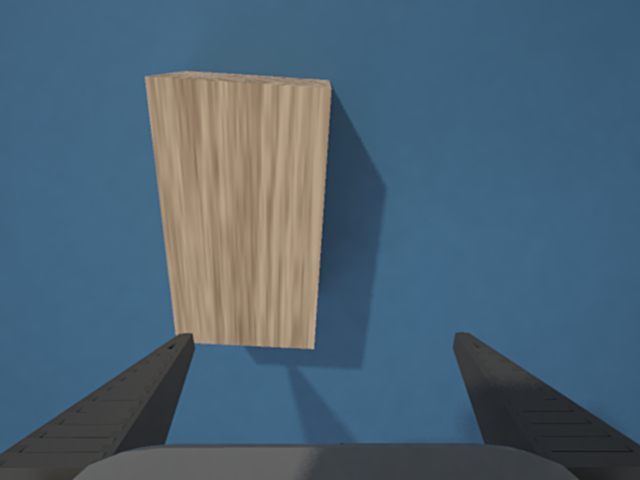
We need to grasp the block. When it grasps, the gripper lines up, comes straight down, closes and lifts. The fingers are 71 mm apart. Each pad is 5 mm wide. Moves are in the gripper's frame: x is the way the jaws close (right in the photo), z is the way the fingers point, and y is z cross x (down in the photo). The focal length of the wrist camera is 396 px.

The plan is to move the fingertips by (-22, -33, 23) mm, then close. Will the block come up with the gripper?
Yes

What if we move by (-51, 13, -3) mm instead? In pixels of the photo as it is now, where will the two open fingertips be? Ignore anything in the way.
(19, 386) and (269, 385)

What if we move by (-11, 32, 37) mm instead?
(206, 343) and (386, 343)

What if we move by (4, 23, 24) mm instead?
(234, 349) and (435, 349)

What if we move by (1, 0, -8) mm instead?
(187, 362) and (465, 361)
